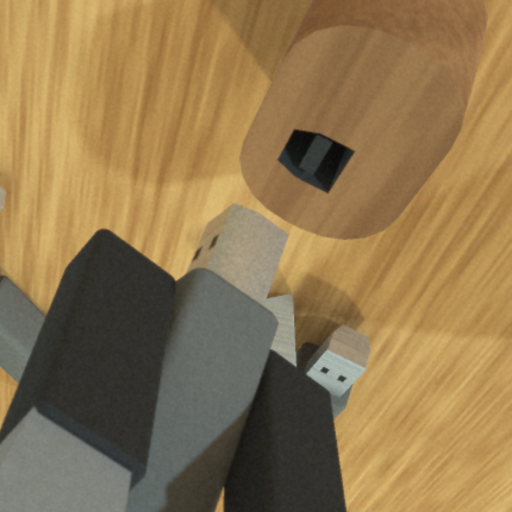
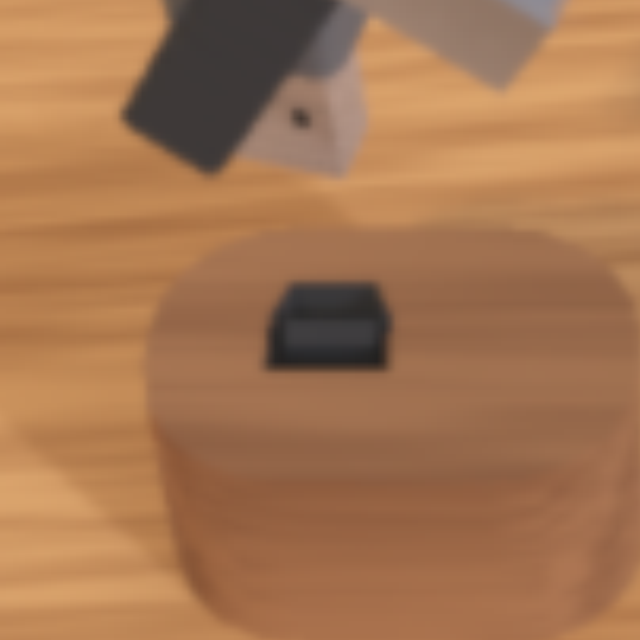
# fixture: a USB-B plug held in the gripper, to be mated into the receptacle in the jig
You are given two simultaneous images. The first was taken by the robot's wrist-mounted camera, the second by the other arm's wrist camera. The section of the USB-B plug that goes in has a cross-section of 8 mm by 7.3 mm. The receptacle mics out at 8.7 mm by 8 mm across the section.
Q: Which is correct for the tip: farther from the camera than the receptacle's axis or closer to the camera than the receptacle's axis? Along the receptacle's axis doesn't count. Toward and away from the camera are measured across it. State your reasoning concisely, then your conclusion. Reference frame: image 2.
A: Image 2: tip at [308, 129], receptacle at [329, 325]
Image 1: tip at [245, 229], receptacle at [313, 158]
Let g be the gap along the axis, d the offset away from image 2's camera, and s the offset to the right in image 2
s ≈ 0.2 mm
In image 2 it looks 13.1 mm out along the axis: 0.65 g + 0.76 d = 13.1
In image 1 it looks -4.1 mm across the axis (right is positive): -1.0 d - 0.07 s = -4.1
Solving: g = 15.4 mm, d = 4.1 mm
Answer: Farther
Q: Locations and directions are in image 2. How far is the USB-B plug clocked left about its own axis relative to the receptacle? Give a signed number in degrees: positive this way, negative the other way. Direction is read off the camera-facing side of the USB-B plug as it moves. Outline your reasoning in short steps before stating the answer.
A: Across its tip, its midline runs from [253, 117] to [363, 140]
Matched to the receptacle, that would run from [249, 131] to [367, 127]
So it's rolled about 17° left
Answer: 17
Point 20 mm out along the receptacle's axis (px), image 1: [266, 271]
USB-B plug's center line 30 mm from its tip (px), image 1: [156, 452]
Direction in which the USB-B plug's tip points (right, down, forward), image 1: [0.29, -0.77, 0.58]
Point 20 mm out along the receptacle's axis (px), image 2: [304, 126]
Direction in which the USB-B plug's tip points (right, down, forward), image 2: [0.17, 0.62, 0.76]
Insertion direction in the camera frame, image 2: [0.12, 0.66, 0.74]
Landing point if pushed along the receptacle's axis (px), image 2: [327, 279]
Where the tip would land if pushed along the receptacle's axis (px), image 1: [283, 146]
